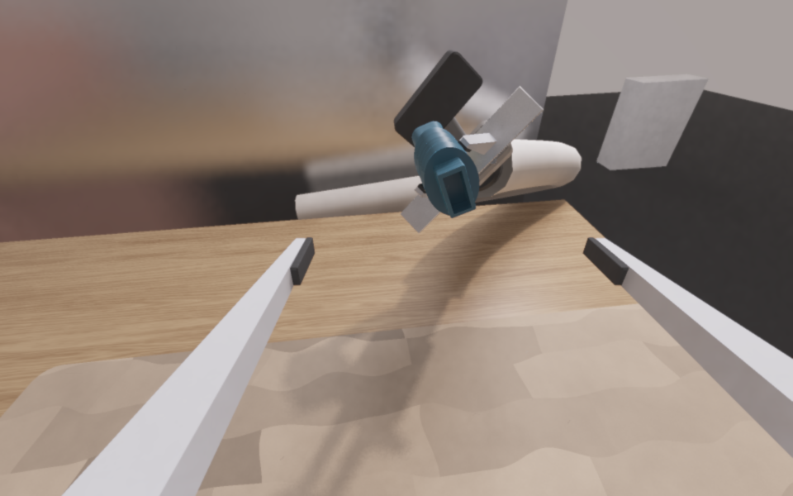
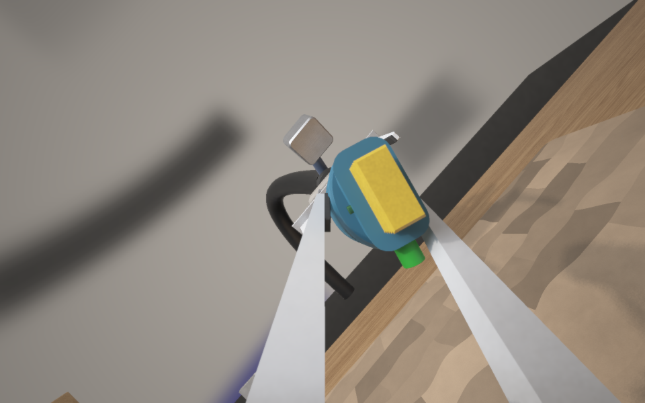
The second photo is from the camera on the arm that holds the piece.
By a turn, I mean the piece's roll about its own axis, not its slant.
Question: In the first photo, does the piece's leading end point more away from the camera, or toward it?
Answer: toward

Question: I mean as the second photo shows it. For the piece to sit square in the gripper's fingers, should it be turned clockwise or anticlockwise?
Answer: clockwise

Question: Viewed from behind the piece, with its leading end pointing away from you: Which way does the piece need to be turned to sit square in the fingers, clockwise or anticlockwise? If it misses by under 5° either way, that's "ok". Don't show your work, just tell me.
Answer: clockwise

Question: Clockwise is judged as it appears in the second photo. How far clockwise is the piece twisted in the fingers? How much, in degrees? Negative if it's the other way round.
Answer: -28.6
